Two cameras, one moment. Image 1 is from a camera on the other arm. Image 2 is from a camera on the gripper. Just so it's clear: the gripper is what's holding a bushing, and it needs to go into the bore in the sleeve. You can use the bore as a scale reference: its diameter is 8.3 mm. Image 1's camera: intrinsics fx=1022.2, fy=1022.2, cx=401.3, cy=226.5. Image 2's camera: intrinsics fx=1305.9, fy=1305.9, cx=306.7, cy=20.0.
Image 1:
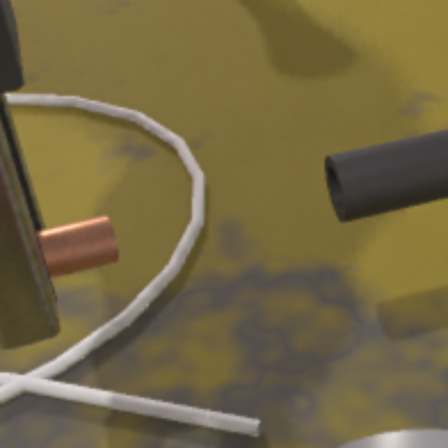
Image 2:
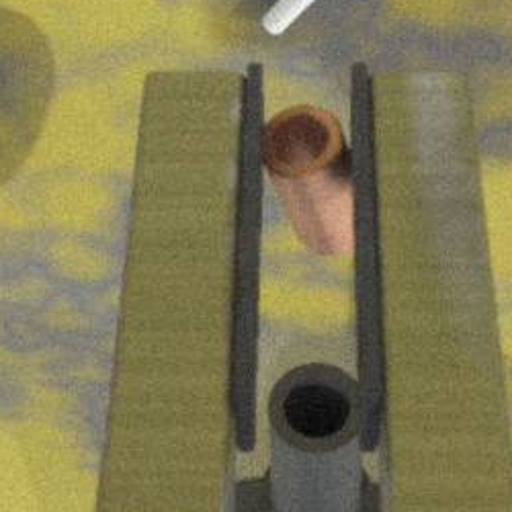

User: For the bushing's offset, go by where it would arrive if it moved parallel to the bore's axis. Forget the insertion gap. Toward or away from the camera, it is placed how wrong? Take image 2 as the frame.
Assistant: Too far away from the camera
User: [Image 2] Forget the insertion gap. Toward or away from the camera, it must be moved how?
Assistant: Toward the camera
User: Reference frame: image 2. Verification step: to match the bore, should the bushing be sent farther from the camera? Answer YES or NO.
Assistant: NO
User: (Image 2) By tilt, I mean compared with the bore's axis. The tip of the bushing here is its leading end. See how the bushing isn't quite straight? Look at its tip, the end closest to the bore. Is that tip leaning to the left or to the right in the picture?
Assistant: Right
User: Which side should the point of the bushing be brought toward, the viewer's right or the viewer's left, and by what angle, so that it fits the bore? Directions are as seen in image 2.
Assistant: The viewer's left, 12°
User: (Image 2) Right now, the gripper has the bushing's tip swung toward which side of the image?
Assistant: Right
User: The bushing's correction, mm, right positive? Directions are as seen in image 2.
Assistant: -1.4 mm
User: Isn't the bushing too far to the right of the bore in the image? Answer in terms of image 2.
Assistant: Yes
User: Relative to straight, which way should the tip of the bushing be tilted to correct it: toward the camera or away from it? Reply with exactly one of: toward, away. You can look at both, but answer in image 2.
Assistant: toward
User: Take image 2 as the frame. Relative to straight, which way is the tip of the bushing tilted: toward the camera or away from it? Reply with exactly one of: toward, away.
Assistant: away
